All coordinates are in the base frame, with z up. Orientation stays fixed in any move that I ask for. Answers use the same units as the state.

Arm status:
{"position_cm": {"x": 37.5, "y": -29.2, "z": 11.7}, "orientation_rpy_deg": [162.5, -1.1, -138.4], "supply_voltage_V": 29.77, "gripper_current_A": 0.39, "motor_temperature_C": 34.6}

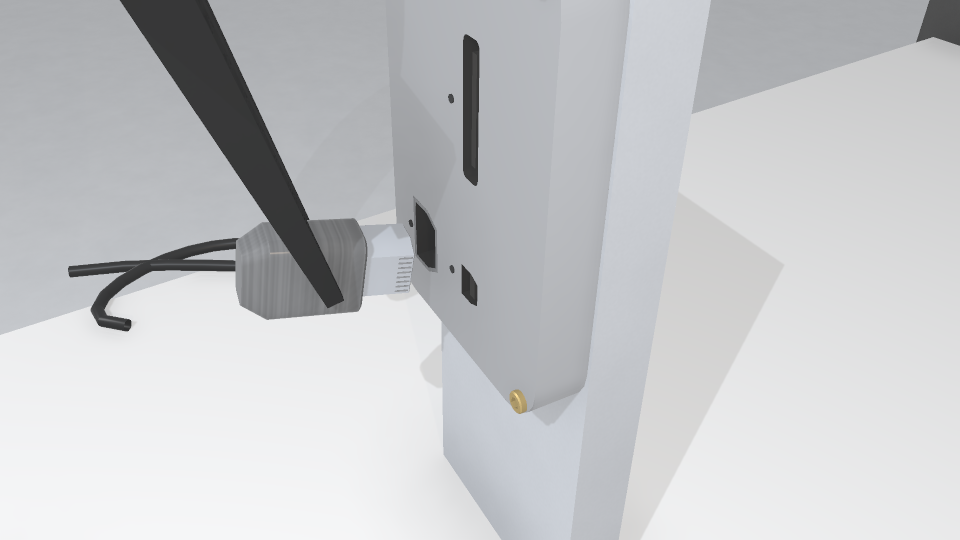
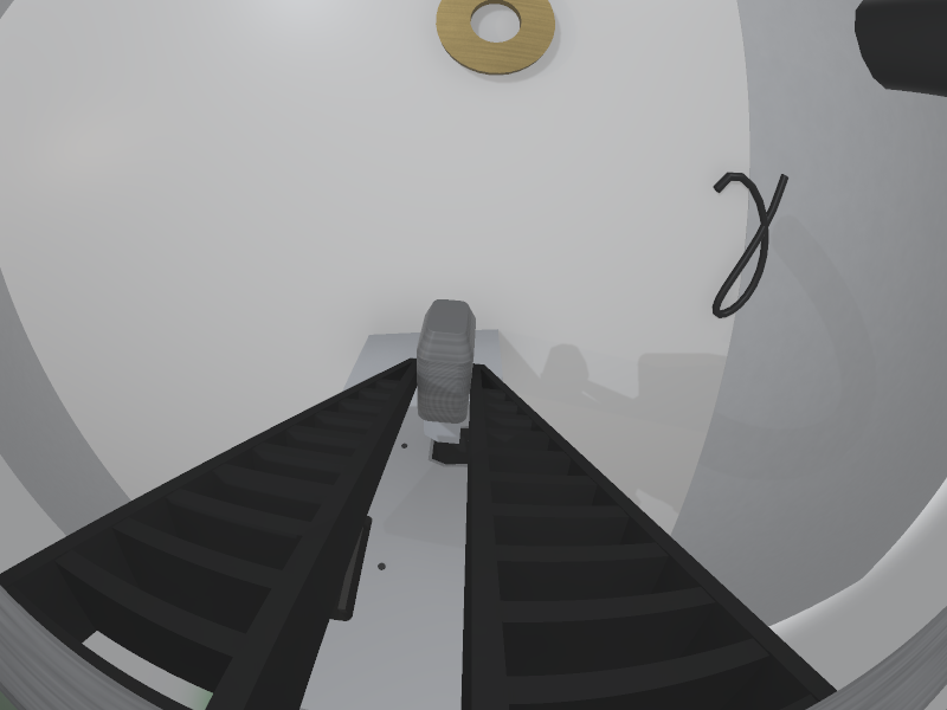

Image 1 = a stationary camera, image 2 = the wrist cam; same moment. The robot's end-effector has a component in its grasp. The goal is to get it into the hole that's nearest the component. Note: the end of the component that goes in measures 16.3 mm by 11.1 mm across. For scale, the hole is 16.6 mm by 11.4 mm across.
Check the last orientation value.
[162.5, -1.1, -138.4]
